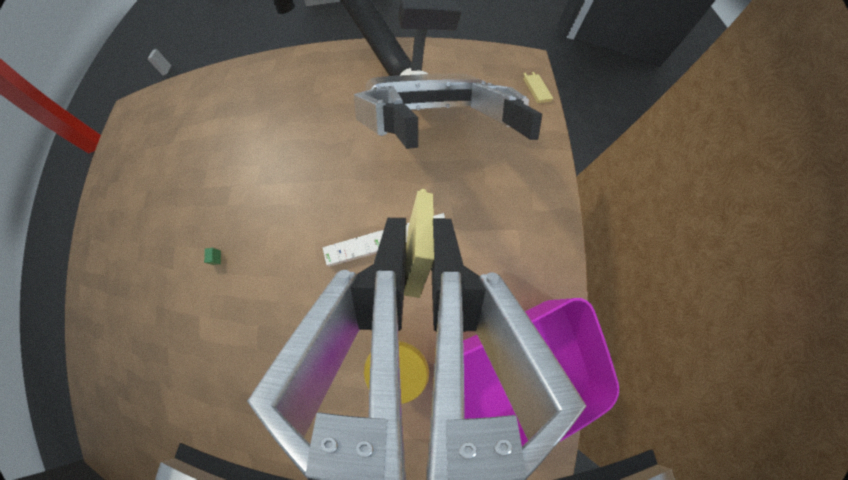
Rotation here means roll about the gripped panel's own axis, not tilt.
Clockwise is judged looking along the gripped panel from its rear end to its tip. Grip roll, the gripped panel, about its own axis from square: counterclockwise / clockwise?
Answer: Clockwise
